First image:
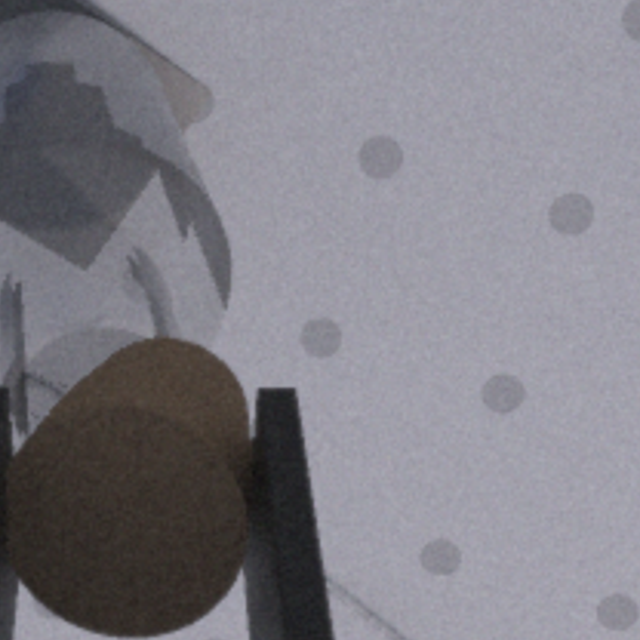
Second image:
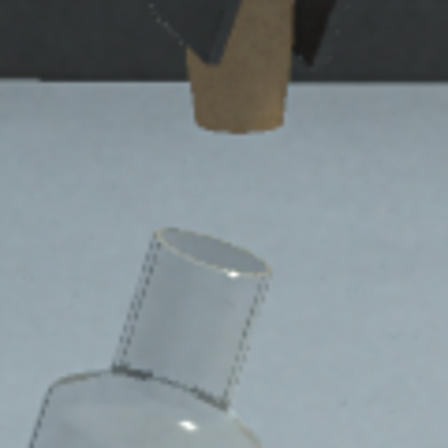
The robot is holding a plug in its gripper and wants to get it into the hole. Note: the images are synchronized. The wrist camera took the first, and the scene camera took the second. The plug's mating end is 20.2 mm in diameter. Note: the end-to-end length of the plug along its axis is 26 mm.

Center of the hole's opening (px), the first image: [99, 405]
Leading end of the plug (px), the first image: [166, 415]
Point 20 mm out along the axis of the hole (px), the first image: [114, 495]
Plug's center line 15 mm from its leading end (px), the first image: [142, 474]
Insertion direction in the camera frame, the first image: [-0.12, -0.44, 0.89]
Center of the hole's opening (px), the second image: [213, 251]
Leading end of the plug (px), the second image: [239, 123]
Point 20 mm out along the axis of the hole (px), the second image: [245, 151]
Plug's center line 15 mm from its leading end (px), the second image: [238, 46]
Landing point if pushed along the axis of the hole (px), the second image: [204, 233]
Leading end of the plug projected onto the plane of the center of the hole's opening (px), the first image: [142, 322]
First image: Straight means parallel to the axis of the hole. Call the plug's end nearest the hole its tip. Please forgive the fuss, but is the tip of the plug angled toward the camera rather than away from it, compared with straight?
No
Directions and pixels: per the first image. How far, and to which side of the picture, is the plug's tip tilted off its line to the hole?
13.9° to the right
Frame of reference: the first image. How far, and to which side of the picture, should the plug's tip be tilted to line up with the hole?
13.9° to the left
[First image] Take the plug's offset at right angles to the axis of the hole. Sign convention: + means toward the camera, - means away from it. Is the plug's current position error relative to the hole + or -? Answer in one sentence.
The error is +.
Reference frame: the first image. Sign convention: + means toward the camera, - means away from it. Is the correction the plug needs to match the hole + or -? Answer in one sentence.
The correction is -.
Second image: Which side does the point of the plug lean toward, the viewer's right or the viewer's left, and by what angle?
The viewer's right, 17.5°
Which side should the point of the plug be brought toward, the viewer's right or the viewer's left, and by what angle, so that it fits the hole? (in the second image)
The viewer's left, 17.5°
